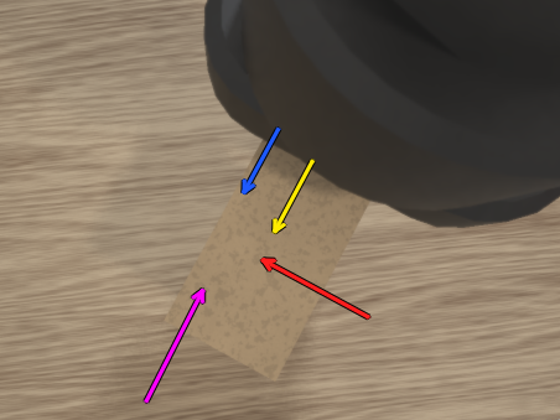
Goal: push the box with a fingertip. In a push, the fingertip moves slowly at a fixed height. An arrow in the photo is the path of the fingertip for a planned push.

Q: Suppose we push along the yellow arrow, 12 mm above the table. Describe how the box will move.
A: It slides along with almost no turn.
